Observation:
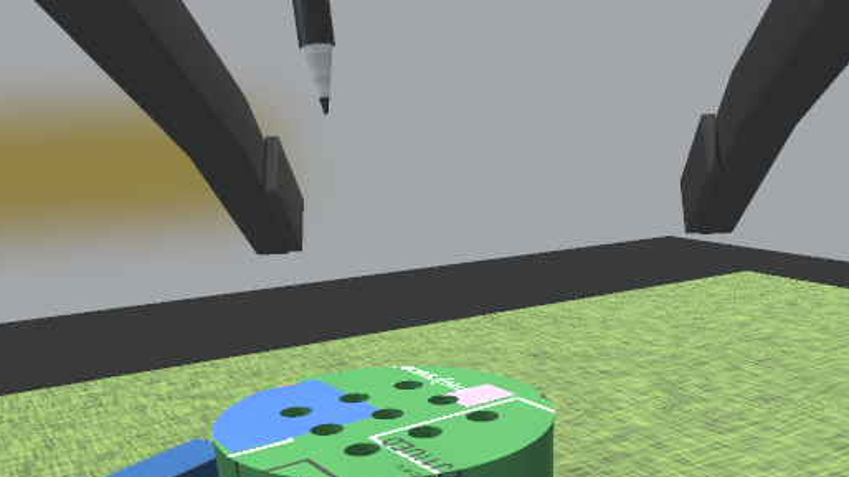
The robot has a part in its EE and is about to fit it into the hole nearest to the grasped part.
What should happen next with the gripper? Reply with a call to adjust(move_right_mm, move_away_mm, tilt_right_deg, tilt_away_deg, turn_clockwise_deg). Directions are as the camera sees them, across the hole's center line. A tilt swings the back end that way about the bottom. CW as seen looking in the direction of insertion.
adjust(1.3, -0.5, 3, -5, 0)
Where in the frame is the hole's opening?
[362, 449]
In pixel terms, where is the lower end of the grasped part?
[326, 114]
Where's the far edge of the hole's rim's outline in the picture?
[361, 443]
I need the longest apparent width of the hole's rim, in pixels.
37 px
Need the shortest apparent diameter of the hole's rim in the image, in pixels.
13 px
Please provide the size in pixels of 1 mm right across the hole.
3.9
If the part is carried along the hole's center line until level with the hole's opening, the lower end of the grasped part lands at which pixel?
[357, 449]
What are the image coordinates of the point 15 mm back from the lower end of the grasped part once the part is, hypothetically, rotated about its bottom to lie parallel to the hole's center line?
[319, 37]
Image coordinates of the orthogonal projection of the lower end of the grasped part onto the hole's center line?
[332, 114]
